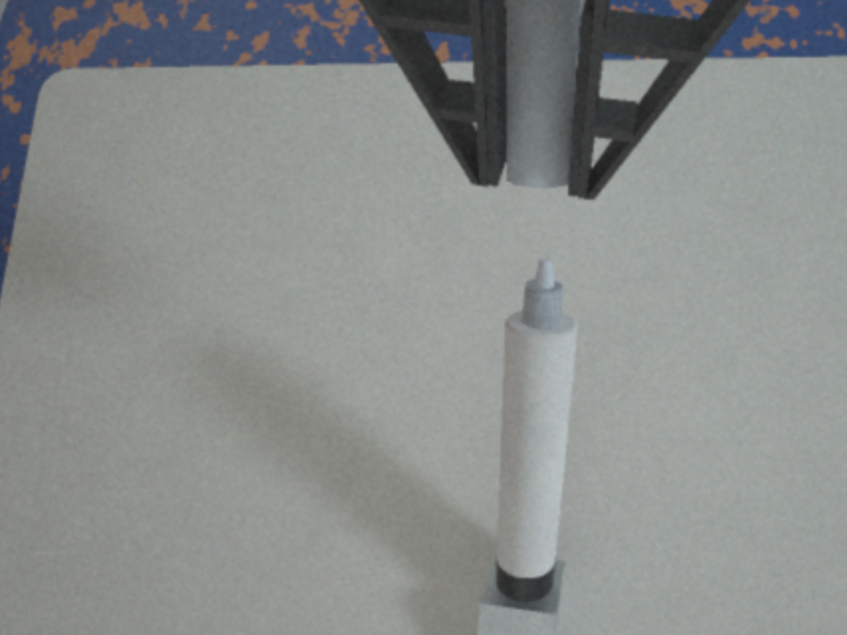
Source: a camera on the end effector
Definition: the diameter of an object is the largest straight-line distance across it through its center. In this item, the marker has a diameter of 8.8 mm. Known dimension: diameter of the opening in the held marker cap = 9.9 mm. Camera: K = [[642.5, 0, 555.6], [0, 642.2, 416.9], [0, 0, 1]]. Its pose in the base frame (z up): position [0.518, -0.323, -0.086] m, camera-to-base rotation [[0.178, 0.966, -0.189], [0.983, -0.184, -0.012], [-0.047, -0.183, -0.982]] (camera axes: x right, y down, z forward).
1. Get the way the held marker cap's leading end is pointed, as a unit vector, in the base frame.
[0.75, -0.20, -0.63]
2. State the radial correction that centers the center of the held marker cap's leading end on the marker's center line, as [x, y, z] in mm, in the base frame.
[-1.9, 2.5, -3.0]
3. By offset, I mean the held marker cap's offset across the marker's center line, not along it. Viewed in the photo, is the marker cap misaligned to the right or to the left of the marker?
Left
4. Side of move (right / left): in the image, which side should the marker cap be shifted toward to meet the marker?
Right
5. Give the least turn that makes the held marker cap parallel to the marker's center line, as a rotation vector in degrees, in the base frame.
[-1, 2, -2]
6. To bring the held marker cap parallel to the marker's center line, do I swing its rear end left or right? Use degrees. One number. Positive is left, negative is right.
-2.1
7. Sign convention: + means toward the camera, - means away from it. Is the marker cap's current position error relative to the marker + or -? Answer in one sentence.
The error is +.
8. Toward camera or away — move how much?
3.7 mm away from the camera.
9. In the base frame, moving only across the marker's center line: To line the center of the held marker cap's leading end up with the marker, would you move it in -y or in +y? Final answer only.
+y
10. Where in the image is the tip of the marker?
(545, 259)
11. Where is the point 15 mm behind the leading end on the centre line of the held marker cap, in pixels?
(541, 94)
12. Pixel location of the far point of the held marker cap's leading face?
(539, 177)
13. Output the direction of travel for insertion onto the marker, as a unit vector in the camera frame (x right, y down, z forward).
[-0.07, 0.86, 0.51]
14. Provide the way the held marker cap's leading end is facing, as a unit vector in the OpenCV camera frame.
[-0.04, 0.87, 0.48]
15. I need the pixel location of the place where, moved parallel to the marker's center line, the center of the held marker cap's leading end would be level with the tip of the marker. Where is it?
(534, 264)
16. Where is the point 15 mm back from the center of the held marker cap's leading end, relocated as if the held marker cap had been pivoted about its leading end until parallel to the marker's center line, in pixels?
(544, 94)
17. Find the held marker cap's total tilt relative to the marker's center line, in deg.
2.6
